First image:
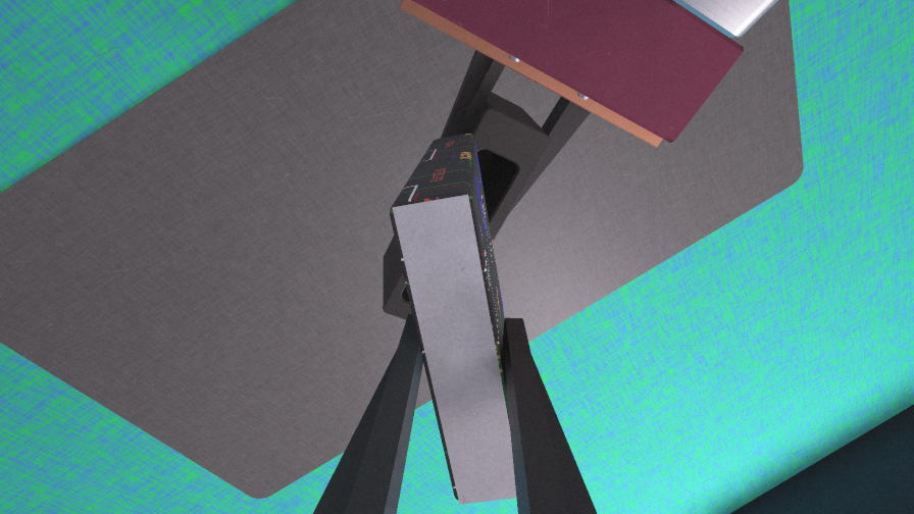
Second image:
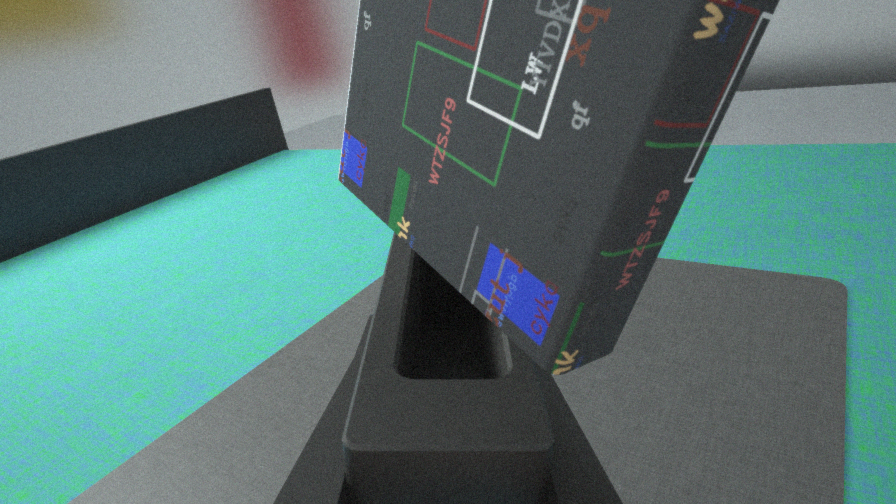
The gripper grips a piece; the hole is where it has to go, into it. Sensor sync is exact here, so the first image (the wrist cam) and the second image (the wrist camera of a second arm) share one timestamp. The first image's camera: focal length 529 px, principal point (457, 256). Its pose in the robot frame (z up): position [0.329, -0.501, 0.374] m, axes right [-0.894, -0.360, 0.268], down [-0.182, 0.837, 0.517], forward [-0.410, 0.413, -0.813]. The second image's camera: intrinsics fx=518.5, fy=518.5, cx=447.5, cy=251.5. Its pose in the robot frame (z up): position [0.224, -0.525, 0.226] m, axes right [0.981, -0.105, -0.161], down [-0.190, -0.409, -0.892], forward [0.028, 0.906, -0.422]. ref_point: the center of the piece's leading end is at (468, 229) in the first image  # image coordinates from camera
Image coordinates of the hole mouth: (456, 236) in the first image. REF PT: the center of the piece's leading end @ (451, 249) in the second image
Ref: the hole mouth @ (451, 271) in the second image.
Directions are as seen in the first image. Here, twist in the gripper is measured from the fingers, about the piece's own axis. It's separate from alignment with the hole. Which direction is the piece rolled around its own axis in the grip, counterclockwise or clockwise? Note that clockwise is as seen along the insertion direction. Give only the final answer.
counterclockwise
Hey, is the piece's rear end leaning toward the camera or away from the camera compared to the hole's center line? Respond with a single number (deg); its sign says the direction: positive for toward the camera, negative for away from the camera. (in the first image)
12
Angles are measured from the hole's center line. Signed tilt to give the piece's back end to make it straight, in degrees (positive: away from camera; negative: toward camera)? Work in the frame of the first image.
+12°
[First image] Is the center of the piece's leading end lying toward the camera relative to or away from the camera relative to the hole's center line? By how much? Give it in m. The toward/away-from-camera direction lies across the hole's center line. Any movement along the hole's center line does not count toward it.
0.0067 m toward
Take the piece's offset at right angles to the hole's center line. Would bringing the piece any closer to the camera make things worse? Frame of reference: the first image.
Yes
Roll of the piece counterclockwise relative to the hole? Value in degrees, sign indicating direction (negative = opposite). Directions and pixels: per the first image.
37
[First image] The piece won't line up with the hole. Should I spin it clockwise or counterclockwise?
Spin it 37° clockwise.
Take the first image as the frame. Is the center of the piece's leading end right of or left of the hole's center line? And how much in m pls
0.0061 m right
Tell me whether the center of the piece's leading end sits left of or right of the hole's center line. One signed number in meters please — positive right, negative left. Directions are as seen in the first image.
0.0061
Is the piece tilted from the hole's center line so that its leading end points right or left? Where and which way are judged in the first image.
right
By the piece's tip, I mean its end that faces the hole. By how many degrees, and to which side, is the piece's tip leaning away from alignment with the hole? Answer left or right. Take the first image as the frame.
6 degrees, right
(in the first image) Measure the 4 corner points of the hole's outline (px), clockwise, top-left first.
(480, 146), (520, 166), (436, 312), (399, 299)
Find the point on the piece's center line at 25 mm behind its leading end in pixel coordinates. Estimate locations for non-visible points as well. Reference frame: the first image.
(468, 246)
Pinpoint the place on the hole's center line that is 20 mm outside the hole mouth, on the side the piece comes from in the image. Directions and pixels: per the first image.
(462, 256)
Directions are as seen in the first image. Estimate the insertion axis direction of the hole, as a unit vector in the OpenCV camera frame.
[-0.12, -0.48, 0.87]
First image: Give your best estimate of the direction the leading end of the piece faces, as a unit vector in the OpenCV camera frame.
[0.03, -0.33, 0.94]
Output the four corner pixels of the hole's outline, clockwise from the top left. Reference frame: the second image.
(419, 213), (481, 213), (509, 376), (395, 376)
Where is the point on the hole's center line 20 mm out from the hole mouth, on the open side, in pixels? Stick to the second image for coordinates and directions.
(451, 196)
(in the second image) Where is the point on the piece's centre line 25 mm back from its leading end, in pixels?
(477, 147)
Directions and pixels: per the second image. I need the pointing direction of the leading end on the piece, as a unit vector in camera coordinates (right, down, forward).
[-0.21, 0.85, 0.48]
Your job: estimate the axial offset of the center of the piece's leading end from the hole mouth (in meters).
0.0100
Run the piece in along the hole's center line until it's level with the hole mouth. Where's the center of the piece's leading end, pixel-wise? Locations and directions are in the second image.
(451, 287)
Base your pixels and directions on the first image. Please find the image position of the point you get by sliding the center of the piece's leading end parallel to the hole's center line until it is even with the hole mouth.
(465, 220)
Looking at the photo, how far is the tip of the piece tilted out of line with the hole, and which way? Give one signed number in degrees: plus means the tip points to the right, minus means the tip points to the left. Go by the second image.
-12°
